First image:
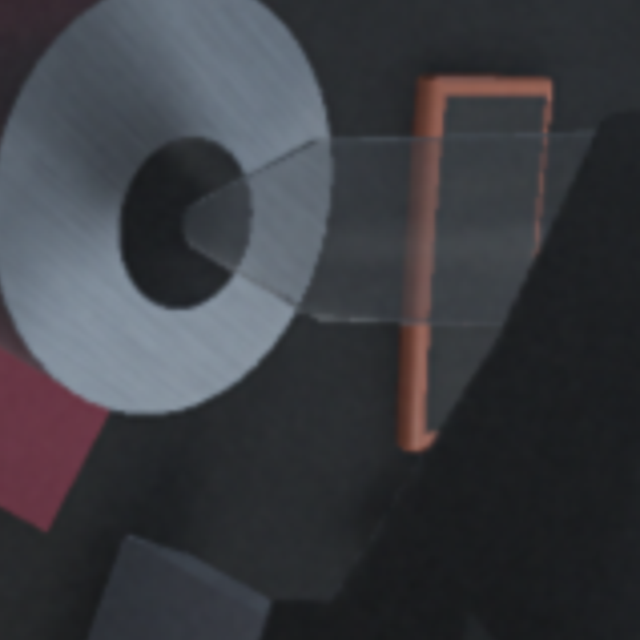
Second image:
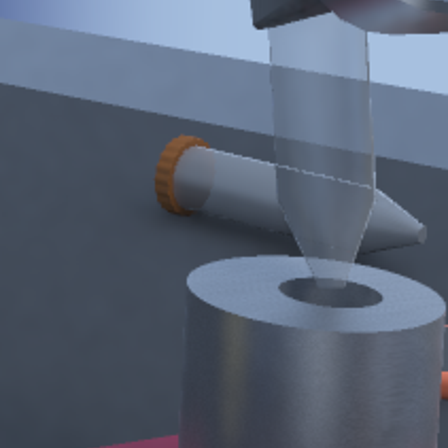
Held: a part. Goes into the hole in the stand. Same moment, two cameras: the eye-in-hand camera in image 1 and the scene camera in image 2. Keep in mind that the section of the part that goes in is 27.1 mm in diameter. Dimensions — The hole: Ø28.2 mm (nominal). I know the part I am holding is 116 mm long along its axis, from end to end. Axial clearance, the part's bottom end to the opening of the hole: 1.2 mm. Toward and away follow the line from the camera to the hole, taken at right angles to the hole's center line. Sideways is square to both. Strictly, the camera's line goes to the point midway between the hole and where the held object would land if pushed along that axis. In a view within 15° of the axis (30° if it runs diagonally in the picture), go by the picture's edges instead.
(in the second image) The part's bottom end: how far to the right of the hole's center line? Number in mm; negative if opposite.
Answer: 0
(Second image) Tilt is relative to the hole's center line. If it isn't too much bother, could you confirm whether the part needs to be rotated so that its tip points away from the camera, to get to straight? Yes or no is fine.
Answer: Yes
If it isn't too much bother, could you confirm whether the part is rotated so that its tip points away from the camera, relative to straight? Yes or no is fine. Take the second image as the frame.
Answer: No
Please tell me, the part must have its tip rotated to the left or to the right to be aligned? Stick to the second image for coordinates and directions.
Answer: To the left.
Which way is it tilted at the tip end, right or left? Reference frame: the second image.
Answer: right
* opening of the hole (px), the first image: (188, 224)
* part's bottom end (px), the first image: (195, 225)
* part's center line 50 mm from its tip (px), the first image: (478, 230)
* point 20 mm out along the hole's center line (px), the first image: (270, 252)
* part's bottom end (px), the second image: (331, 288)
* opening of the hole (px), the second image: (330, 292)
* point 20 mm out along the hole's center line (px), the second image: (334, 222)
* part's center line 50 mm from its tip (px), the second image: (321, 107)
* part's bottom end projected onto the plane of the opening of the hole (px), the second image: (331, 292)
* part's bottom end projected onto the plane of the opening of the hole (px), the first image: (190, 224)
